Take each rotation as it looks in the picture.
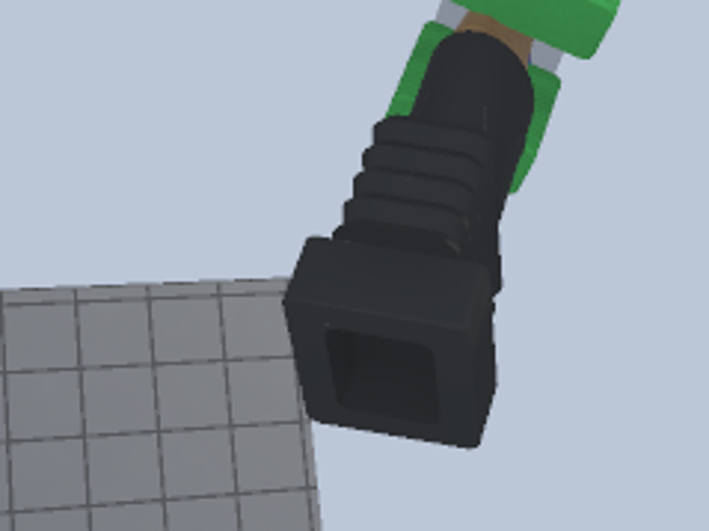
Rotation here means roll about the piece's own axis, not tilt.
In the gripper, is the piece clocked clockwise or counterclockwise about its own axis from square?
counterclockwise
